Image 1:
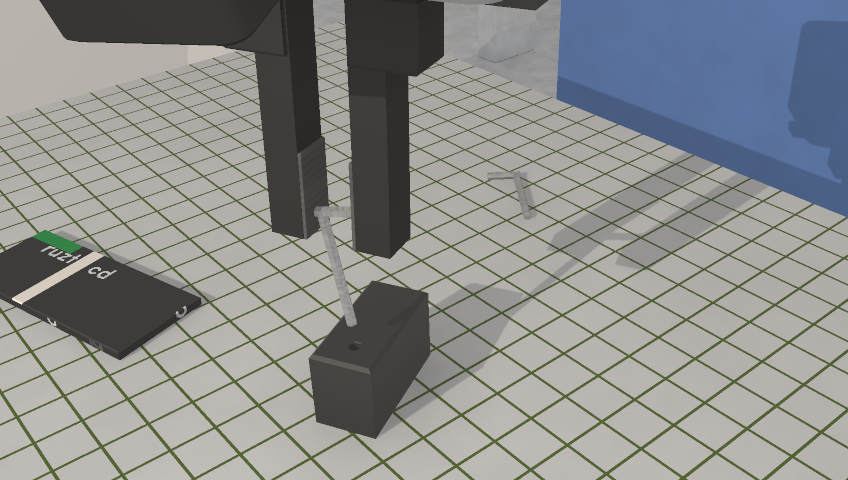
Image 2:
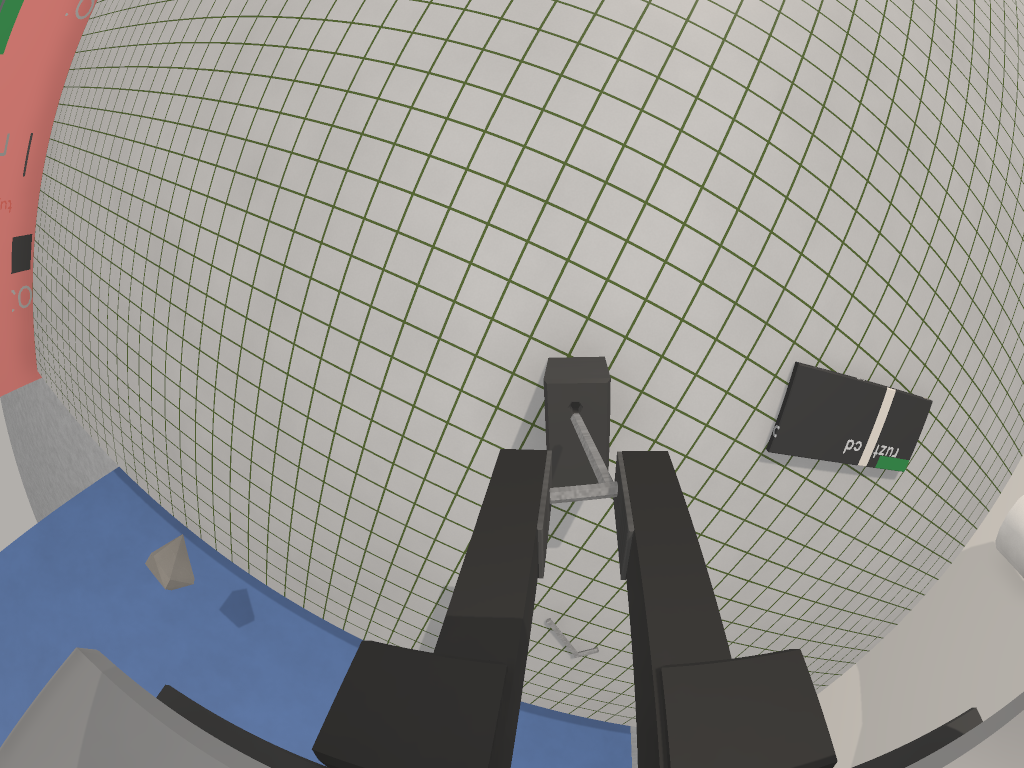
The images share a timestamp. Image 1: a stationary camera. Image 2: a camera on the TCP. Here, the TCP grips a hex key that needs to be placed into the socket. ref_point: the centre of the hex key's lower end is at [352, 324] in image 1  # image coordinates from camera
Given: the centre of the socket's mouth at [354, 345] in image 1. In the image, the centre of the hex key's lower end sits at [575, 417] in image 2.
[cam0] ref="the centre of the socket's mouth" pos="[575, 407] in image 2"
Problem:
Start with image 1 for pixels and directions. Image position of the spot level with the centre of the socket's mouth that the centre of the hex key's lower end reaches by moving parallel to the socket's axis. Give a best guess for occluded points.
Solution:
[354, 346]
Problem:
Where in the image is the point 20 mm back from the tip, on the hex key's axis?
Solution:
[338, 274]
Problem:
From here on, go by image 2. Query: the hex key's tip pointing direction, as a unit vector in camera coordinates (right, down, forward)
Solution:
[-0.09, -0.35, 0.93]
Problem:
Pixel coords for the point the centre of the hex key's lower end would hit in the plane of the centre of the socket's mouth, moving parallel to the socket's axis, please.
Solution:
[575, 407]
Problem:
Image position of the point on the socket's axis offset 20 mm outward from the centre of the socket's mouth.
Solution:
[575, 430]
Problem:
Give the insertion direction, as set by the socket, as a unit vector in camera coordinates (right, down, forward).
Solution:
[0.11, -0.32, 0.94]
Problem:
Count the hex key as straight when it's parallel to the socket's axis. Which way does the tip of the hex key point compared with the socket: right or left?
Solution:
Left
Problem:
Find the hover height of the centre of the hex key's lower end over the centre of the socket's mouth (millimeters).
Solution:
10 mm
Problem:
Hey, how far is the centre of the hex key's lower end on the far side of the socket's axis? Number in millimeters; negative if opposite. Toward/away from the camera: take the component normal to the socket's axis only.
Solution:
0
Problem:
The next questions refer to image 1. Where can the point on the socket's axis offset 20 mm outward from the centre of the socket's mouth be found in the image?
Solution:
[350, 300]
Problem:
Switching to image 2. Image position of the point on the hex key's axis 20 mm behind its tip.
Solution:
[588, 445]
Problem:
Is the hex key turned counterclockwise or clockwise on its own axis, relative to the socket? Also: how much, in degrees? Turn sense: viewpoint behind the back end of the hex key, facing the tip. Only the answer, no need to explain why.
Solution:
Clockwise, 2 degrees
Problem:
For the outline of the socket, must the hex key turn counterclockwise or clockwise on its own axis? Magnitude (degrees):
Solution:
Counterclockwise, 2 degrees
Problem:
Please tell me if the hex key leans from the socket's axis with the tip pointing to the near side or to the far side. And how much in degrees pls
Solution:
Near side, 2 degrees
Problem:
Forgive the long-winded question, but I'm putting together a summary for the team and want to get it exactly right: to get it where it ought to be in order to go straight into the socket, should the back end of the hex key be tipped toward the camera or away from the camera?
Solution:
Toward
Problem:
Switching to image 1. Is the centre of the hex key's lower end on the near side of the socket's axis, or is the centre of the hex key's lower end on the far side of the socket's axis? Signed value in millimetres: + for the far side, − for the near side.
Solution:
0
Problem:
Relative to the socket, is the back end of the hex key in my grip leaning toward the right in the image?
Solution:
No
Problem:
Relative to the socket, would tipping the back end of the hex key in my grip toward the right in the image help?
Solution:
Yes
